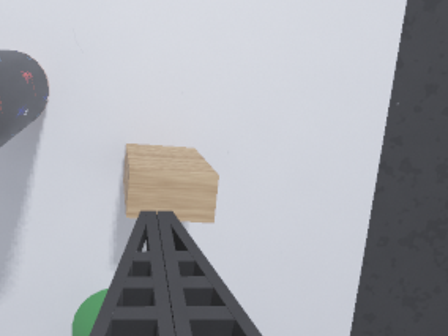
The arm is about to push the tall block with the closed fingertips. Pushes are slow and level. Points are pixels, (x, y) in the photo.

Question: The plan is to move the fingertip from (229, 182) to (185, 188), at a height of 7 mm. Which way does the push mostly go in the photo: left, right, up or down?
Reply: left

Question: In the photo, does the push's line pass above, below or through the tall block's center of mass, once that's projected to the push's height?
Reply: Below it

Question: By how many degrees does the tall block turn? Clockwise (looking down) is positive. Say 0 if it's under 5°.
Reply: 17
